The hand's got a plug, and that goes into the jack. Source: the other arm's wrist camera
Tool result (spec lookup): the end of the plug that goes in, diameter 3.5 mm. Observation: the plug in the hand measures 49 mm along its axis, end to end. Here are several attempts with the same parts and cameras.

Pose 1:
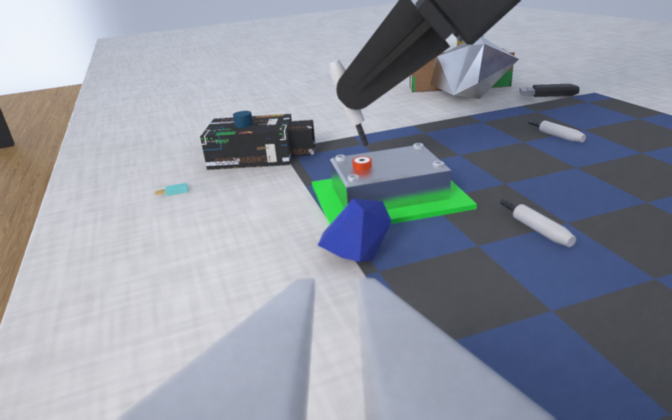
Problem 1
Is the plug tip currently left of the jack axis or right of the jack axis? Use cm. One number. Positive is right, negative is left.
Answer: 0.28

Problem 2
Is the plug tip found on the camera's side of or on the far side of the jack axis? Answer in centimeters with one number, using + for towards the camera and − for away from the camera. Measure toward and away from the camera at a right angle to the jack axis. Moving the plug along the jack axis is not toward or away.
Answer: 0.24

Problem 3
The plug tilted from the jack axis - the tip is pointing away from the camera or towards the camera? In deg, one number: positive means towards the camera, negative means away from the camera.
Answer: 6
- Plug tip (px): (366, 145)
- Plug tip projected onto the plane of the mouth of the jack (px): (366, 161)
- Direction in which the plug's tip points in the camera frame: [0.37, 0.87, 0.33]

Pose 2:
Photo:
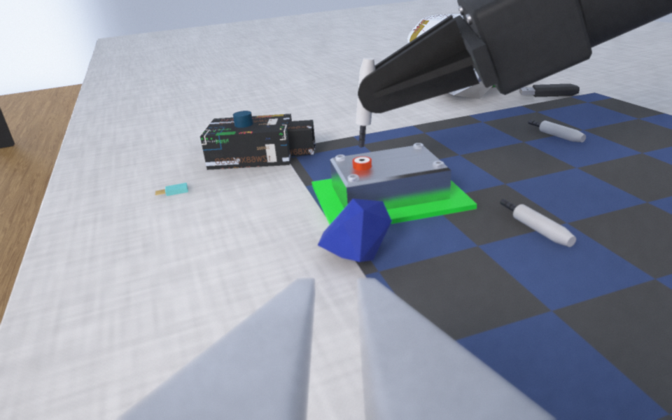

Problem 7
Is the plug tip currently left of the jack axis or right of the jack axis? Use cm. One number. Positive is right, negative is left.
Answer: 0.00

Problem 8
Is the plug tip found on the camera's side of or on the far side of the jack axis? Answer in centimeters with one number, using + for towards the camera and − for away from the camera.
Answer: 0.00

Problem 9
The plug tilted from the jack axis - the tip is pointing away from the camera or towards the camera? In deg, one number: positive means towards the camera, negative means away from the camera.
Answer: 0
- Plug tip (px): (361, 146)
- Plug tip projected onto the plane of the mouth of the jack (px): (362, 160)
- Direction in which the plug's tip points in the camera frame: [-0.05, 0.88, 0.47]

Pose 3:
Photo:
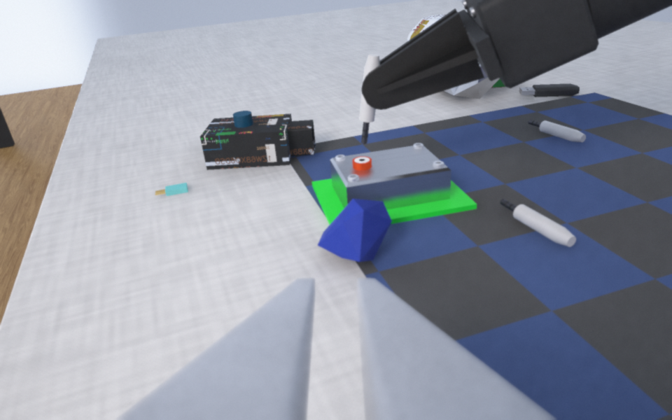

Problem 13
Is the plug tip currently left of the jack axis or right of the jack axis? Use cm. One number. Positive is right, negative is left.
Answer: 0.16

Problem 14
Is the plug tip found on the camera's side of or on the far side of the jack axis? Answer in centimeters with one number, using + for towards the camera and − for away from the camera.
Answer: 0.01

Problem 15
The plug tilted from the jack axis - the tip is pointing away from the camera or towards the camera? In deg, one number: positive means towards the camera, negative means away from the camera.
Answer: -1
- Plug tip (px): (364, 143)
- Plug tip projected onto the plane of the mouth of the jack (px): (364, 160)
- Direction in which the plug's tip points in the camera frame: [-0.08, 0.87, 0.48]

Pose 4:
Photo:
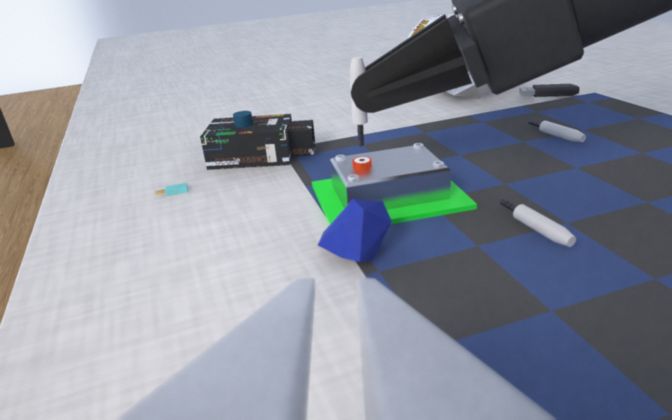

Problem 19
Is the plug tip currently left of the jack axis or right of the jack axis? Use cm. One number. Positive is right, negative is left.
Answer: 0.00

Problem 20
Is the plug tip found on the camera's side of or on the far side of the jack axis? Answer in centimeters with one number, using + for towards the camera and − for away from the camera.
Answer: 0.00

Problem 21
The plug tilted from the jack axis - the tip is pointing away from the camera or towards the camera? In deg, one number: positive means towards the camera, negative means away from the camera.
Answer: 0
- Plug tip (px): (361, 145)
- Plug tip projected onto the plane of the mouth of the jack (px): (362, 160)
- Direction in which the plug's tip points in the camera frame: [0.07, 0.88, 0.47]
